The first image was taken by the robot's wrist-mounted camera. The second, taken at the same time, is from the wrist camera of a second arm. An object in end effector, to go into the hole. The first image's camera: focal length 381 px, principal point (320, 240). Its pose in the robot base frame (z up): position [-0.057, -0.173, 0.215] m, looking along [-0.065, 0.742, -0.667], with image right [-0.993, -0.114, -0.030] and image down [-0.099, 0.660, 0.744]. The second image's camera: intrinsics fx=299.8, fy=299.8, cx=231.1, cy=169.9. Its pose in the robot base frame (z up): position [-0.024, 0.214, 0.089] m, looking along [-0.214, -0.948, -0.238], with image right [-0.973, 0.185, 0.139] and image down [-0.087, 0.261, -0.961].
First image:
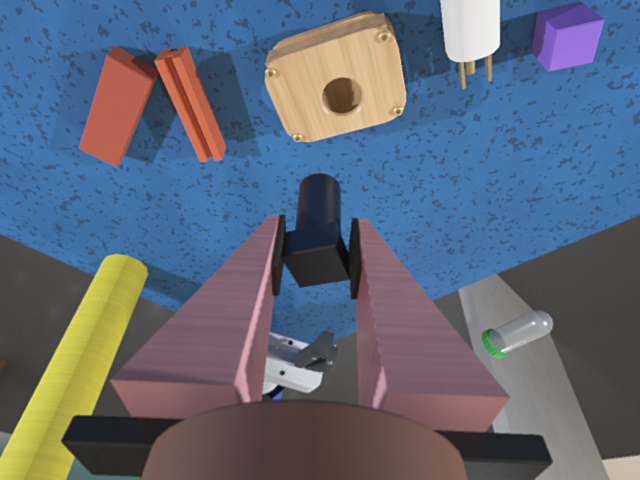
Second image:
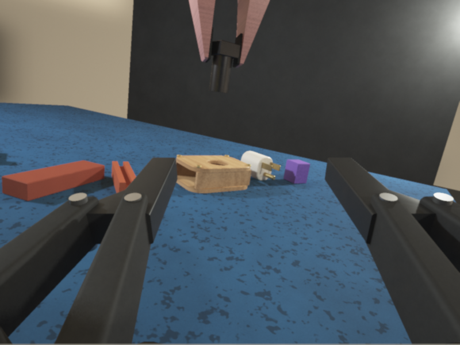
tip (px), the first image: (319, 189)
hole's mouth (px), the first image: (342, 98)
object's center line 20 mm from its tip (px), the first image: (318, 223)
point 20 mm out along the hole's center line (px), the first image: (342, 118)
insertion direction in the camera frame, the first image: [0.03, -0.74, 0.67]
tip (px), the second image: (218, 91)
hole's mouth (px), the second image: (217, 162)
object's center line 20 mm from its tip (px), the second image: (221, 69)
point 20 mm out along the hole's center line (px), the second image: (220, 142)
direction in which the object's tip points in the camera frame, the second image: [-0.14, 0.96, 0.24]
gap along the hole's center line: 67.5 mm
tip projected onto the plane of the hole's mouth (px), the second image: (209, 163)
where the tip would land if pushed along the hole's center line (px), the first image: (323, 108)
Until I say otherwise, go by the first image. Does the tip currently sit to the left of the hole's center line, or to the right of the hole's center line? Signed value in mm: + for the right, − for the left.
-9.8
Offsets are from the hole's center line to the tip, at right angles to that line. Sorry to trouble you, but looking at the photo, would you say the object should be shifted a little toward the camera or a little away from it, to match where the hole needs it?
toward
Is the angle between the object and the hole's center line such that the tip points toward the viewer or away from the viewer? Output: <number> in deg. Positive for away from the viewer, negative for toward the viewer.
0
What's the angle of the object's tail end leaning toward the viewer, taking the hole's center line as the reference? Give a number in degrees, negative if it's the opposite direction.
0
